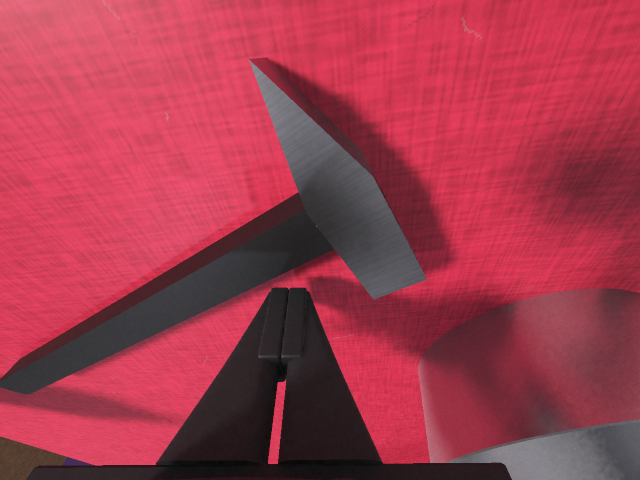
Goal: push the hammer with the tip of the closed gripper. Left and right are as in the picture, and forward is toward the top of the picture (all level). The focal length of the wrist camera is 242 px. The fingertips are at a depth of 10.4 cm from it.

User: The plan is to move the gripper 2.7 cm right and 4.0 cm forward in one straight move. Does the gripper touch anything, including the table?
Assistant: Yes

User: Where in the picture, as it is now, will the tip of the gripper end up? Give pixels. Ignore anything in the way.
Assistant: [364, 224]
